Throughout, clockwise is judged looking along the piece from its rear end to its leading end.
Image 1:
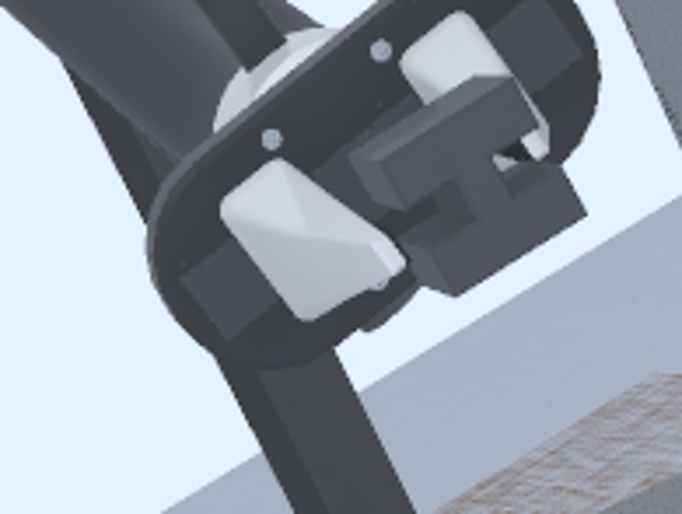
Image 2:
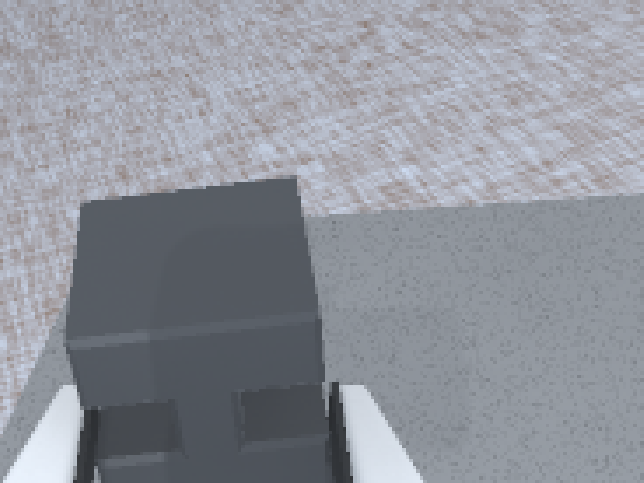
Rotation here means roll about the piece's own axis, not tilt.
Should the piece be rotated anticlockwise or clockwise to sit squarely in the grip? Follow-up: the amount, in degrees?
clockwise, 7°
